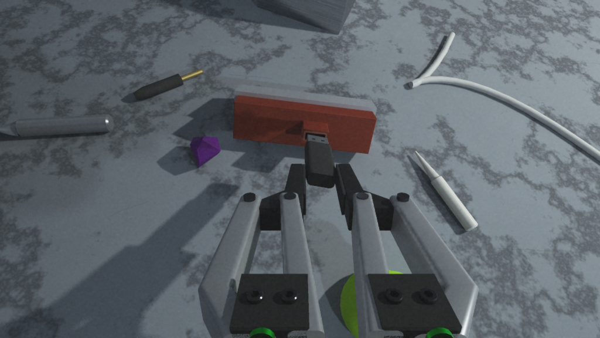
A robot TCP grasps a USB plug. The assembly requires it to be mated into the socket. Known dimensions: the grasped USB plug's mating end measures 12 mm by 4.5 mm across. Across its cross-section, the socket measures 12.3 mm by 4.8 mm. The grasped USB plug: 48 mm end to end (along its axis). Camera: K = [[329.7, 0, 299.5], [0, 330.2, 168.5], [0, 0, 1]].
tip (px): (316, 139)
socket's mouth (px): (315, 137)
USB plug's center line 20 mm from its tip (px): (318, 154)
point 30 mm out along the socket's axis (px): (317, 158)
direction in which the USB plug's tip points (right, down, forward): [0.00, -0.46, 0.89]
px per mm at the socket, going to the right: 1.6
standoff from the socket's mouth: 12.6 mm
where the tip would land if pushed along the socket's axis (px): (316, 131)
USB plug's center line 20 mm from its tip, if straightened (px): (318, 154)
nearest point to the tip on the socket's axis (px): (315, 145)

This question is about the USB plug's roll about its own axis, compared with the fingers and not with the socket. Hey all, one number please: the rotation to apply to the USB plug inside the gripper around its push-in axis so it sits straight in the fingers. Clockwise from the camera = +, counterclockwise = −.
-11°

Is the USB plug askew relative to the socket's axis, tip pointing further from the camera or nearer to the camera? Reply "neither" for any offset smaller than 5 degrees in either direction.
neither

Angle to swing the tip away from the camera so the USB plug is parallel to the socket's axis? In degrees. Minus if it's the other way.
0

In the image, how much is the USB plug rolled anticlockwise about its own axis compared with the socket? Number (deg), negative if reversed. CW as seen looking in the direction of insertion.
-4

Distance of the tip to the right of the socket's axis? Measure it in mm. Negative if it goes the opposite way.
0.9

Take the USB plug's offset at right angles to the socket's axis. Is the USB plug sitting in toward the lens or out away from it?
in

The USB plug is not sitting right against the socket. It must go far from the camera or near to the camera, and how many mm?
Far from the camera, by 3.5 mm.
